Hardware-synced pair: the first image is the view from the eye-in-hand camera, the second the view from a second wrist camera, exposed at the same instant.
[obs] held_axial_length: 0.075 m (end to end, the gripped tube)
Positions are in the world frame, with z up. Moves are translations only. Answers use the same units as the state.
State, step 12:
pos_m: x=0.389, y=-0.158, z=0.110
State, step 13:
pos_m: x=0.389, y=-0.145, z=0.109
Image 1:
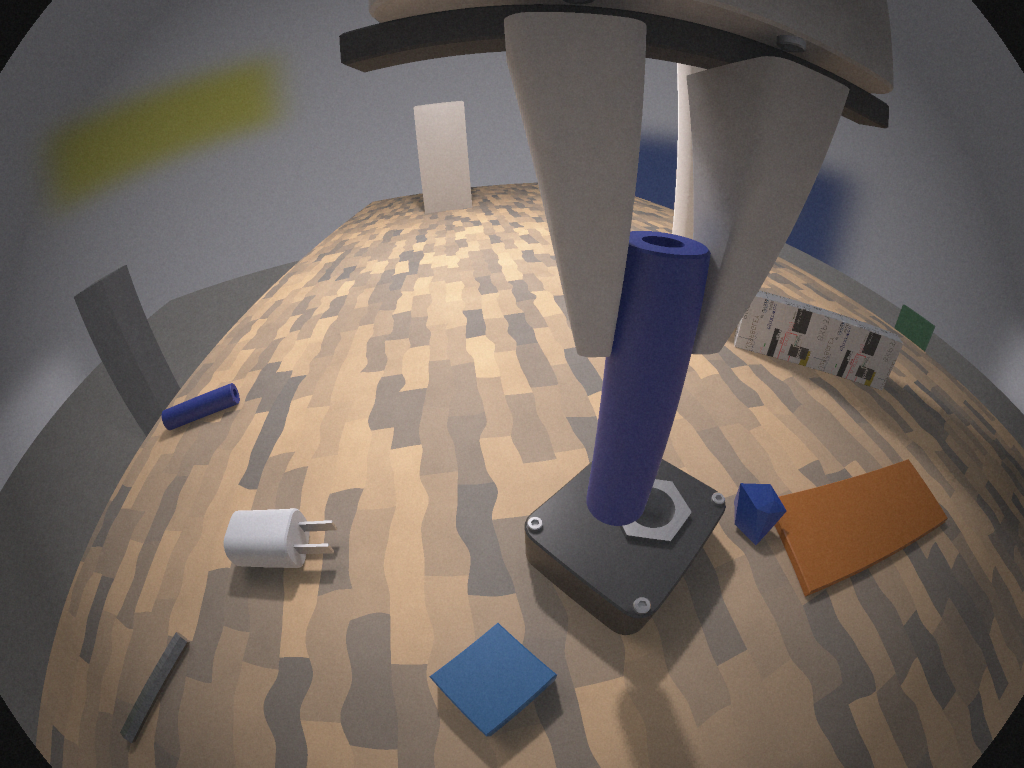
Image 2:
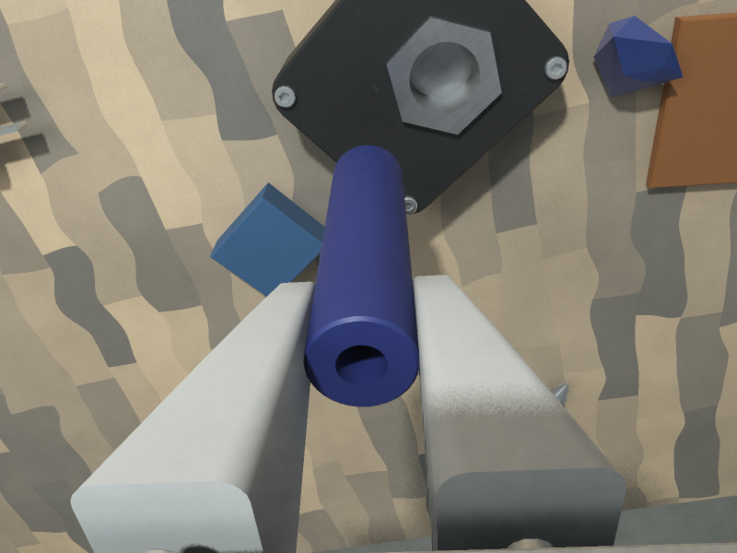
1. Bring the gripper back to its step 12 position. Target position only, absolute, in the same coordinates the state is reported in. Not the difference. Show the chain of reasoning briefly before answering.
Now at x=0.389, y=-0.145, z=0.109
Move by x=0.000, y=-0.013, z=0.001
x: 0.389 + 0.000 = 0.389
y: -0.145 - 0.013 = -0.158
z: 0.109 + 0.001 = 0.110
Answer: x=0.389, y=-0.158, z=0.110
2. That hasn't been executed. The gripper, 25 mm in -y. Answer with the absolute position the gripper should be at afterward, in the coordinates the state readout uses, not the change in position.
x=0.389, y=-0.170, z=0.109
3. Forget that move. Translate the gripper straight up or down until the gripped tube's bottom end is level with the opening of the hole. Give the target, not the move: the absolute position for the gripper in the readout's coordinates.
x=0.389, y=-0.145, z=0.079
